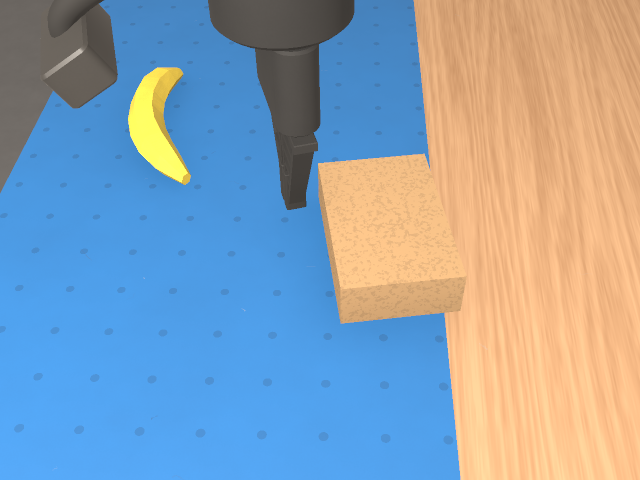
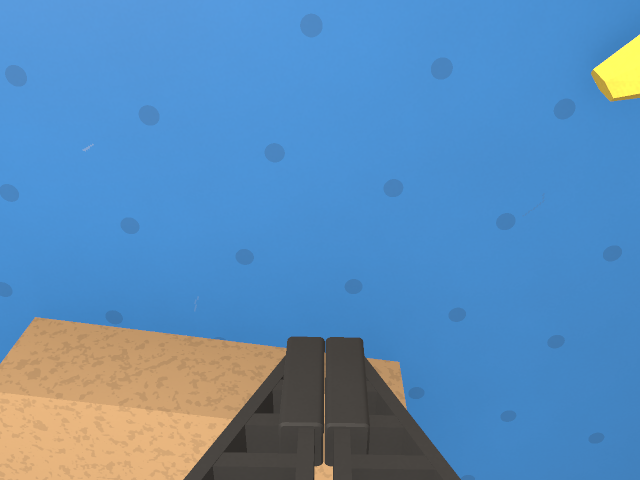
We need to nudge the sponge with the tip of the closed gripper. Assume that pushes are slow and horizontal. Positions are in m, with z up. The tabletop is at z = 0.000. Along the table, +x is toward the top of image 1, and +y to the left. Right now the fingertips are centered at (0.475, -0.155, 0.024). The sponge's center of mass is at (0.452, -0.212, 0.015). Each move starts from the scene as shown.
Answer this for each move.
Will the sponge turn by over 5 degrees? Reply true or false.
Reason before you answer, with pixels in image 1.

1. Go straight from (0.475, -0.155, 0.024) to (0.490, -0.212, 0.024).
Center of mass: (385, 233)
Path: (293, 199) to (381, 182)
Looking along the push, its line passes 0.036 m left of the center of mass.
Pushing on the left turns it clockwise.
Answer: true

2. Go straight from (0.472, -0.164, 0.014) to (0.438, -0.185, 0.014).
Center of mass: (385, 233)
Path: (308, 213) to (341, 252)
Looking along the push, its line passes 0.031 m right of the center of mass.
Pushing on the right turns it counterclockwise.
Answer: true
